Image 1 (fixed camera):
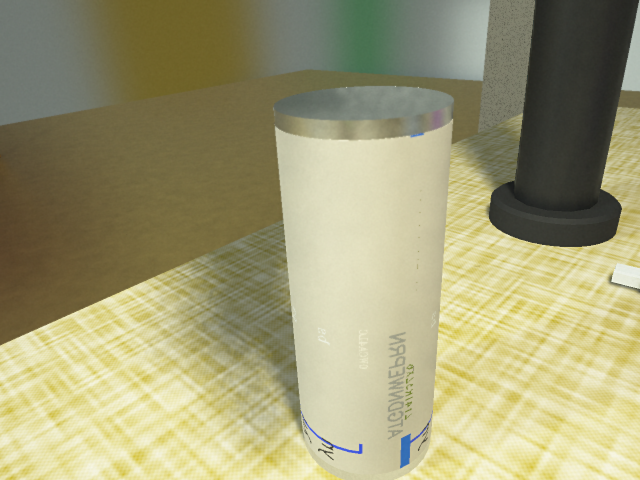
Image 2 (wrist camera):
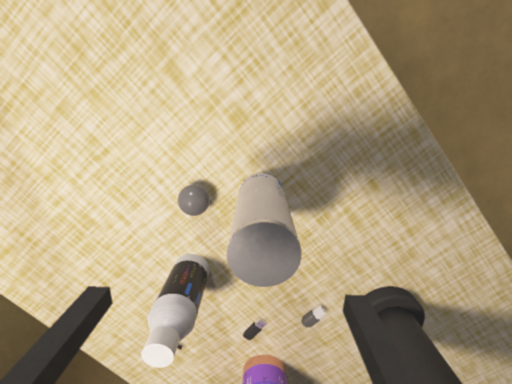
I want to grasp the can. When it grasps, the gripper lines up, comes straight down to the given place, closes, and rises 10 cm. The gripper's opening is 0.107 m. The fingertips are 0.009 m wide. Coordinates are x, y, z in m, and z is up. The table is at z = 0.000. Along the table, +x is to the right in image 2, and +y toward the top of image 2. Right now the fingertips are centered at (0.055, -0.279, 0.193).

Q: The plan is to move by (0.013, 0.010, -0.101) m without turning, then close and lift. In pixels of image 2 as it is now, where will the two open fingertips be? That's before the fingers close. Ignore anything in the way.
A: (191, 198) and (320, 203)

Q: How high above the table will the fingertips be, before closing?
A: 0.092 m

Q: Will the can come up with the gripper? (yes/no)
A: no

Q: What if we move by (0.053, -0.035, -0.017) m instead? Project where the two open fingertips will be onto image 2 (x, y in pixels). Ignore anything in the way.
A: (233, 323) and (420, 329)

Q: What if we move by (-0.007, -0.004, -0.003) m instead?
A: (102, 296) and (325, 303)
